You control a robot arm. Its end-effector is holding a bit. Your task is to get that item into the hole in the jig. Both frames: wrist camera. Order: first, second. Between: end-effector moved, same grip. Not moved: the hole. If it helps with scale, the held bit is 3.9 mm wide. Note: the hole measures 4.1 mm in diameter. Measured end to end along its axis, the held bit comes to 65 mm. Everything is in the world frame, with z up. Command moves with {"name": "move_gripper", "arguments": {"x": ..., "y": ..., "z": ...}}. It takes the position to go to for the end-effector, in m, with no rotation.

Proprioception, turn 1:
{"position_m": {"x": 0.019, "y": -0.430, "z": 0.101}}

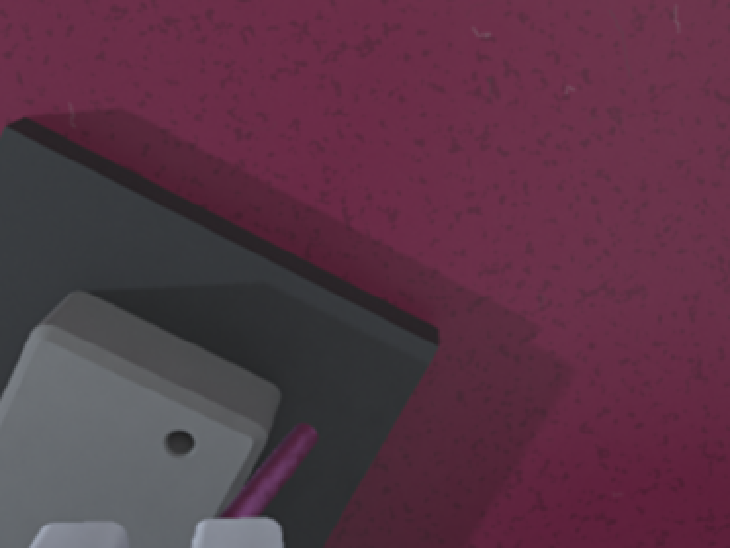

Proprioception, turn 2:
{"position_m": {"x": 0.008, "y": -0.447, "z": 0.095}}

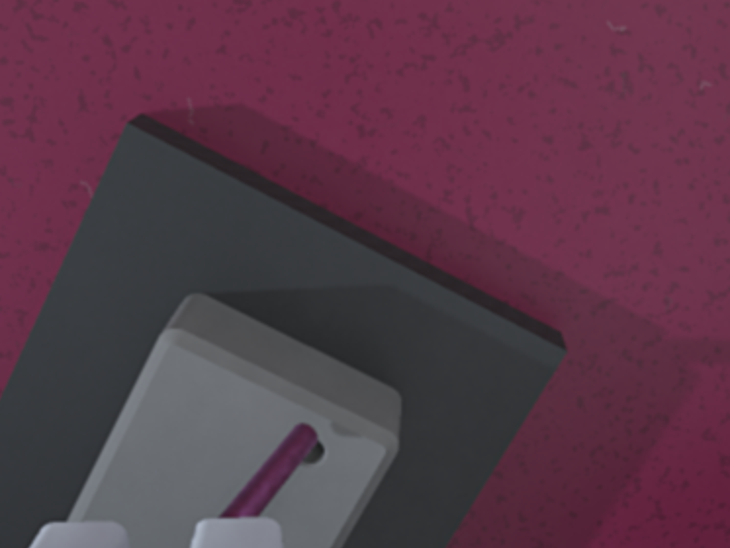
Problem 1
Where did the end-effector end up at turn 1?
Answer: {"x": 0.019, "y": -0.430, "z": 0.101}
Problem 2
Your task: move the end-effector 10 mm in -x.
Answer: {"name": "move_gripper", "arguments": {"x": -0.002, "y": -0.447, "z": 0.095}}
